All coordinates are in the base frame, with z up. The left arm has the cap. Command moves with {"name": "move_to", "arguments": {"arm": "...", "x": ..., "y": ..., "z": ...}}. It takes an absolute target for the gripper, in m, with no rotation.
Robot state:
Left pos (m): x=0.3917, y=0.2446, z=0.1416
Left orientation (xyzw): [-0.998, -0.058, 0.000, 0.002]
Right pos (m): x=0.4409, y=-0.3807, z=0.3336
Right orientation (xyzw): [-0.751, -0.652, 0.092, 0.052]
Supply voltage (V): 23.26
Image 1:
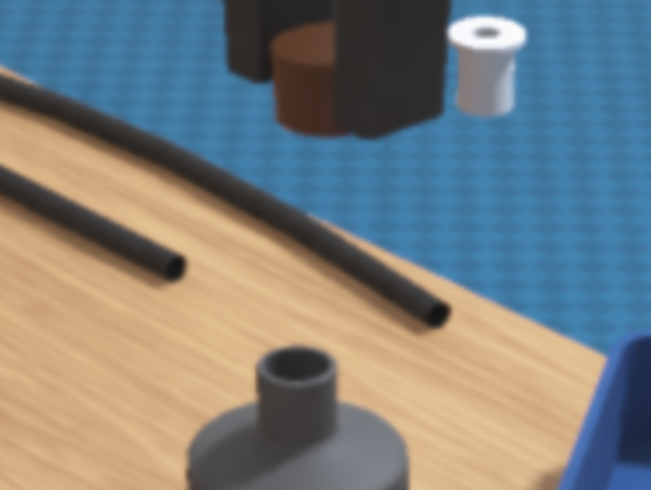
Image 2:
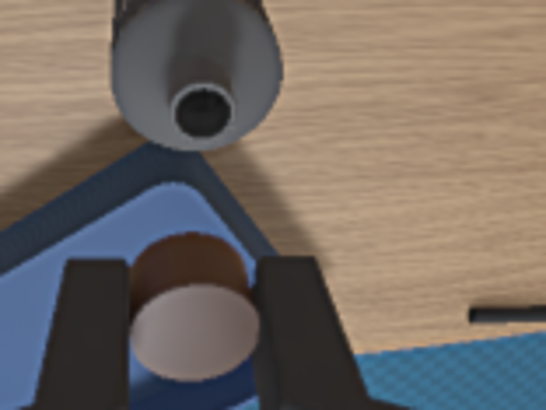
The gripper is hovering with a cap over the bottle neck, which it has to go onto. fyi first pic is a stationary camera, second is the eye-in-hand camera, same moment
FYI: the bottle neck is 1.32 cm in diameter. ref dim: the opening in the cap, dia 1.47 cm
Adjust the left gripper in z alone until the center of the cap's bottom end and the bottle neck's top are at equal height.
{"name": "move_to", "arguments": {"arm": "left", "x": 0.3917, "y": 0.2446, "z": 0.0964}}
